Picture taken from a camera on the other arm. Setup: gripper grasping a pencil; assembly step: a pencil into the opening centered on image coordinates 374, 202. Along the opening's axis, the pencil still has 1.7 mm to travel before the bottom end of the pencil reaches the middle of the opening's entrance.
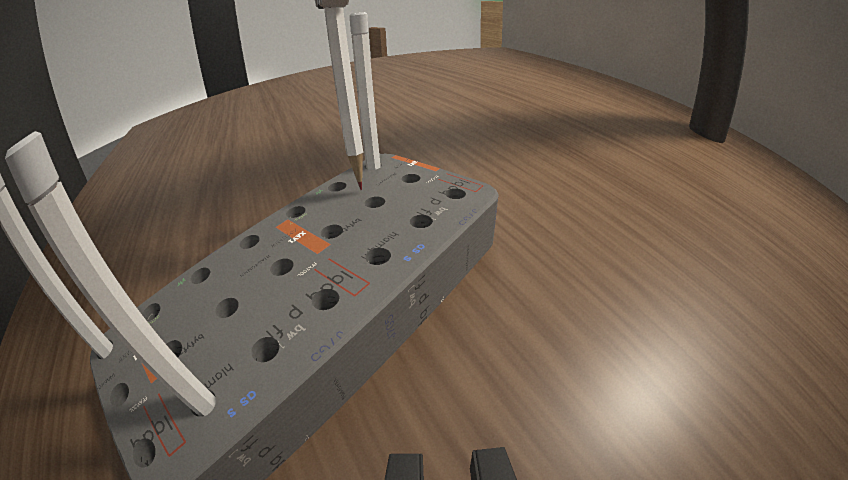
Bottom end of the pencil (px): (361, 189)
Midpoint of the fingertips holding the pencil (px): (331, 7)
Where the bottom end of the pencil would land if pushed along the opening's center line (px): (361, 192)
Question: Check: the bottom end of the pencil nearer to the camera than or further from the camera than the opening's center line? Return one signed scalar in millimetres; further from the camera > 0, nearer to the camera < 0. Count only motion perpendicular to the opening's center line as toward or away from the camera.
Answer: 11
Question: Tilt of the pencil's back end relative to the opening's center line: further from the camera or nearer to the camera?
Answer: Further
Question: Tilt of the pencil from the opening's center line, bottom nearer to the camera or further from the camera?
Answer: Nearer
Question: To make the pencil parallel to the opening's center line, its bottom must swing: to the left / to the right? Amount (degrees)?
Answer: 2° left
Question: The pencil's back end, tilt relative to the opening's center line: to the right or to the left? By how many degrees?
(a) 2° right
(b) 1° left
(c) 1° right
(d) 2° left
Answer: d
